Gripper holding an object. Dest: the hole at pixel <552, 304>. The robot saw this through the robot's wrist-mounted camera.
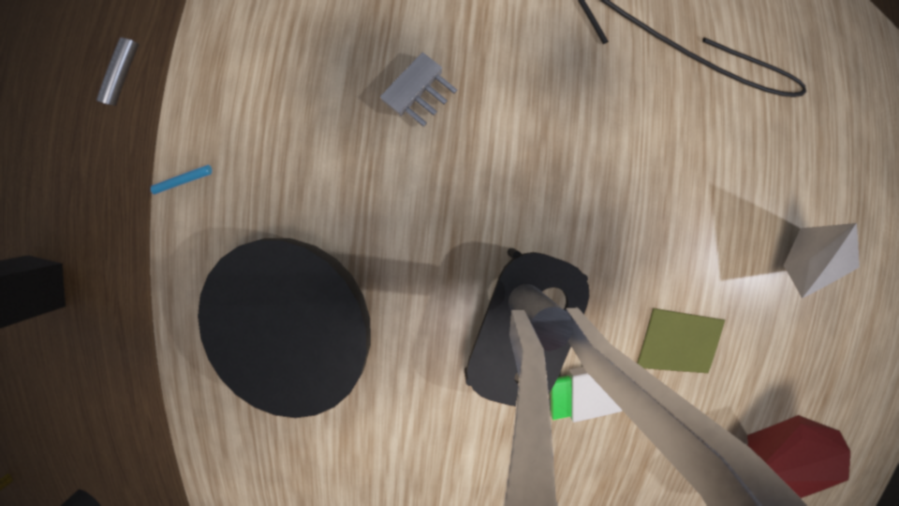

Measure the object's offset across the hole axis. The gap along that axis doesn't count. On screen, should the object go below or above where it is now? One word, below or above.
below
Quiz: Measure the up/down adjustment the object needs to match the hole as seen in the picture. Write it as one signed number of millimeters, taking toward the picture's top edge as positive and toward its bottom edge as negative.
-4.8 mm
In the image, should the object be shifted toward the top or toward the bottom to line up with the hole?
Toward the bottom
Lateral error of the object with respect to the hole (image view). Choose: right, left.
Left
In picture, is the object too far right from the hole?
No
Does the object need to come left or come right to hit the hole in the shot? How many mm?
Right, 16.4 mm
